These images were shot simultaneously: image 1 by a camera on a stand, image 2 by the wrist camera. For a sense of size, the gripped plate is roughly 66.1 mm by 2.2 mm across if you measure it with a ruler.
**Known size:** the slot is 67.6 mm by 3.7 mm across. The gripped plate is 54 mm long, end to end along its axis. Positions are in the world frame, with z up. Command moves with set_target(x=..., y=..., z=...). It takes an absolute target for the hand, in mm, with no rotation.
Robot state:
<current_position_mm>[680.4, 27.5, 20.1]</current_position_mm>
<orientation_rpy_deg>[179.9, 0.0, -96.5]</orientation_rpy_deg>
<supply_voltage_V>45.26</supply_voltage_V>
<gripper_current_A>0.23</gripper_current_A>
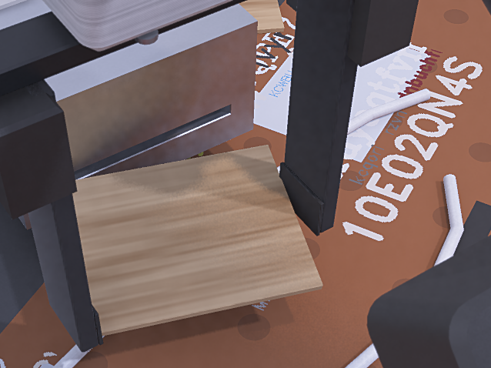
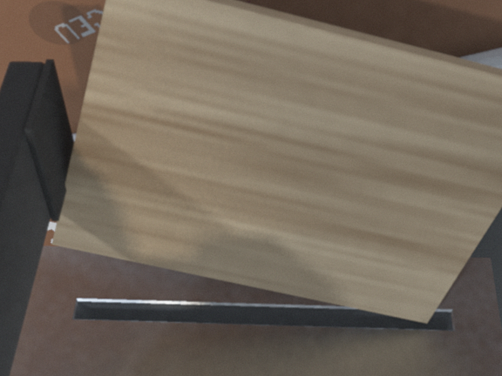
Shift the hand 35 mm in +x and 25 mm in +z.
set_target(x=715.4, y=27.5, z=45.1)
